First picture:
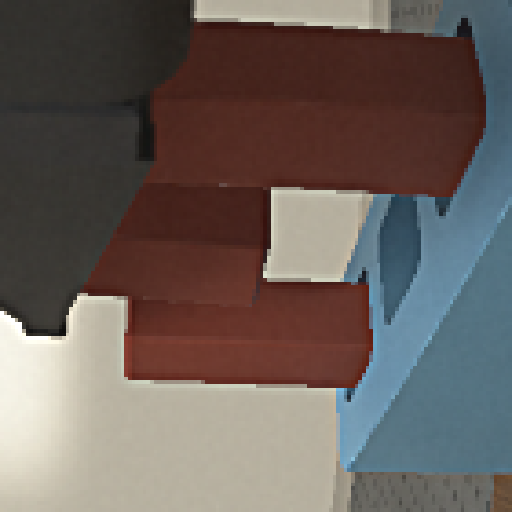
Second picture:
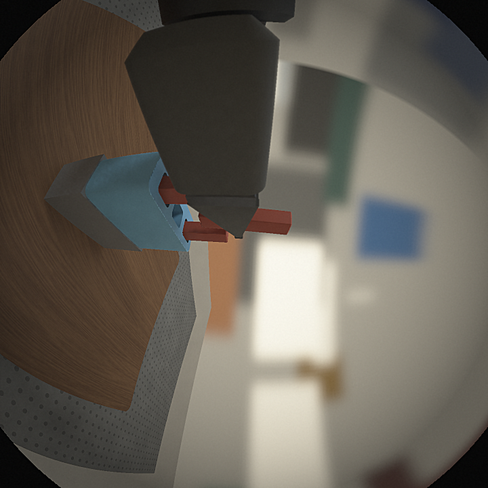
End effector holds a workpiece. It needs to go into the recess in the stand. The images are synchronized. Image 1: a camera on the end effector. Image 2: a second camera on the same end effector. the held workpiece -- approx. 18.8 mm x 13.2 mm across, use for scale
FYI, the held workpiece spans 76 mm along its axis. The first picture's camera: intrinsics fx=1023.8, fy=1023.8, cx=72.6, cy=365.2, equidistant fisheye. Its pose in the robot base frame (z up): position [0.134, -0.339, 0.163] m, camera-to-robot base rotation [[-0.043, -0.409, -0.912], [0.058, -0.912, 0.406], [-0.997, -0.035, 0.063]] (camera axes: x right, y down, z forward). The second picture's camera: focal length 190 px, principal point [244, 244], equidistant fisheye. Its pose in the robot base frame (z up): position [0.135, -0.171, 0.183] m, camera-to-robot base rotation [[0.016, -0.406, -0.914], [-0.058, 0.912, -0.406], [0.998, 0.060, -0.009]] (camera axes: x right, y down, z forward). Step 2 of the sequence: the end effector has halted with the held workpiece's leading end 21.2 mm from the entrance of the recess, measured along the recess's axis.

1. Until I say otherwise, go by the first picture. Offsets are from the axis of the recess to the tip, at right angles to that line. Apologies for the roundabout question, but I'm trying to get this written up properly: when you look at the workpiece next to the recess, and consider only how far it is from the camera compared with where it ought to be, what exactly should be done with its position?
Move it closer to the camera
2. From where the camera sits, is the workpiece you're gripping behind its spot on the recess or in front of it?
Behind
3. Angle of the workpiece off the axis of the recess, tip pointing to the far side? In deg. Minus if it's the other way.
-1
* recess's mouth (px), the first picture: [397, 246]
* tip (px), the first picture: [263, 244]
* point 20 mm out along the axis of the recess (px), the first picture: [272, 240]
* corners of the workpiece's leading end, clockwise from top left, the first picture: [269, 183], [269, 247], [256, 301], [257, 240]
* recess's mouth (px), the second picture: [177, 213]
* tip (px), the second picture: [201, 215]
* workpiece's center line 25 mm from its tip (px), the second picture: [229, 218]
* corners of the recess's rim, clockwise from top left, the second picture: [176, 197], [183, 212], [179, 229], [171, 215]
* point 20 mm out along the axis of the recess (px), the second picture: [199, 214]
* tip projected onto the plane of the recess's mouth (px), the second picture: [178, 215]
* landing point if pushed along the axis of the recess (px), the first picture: [395, 250]
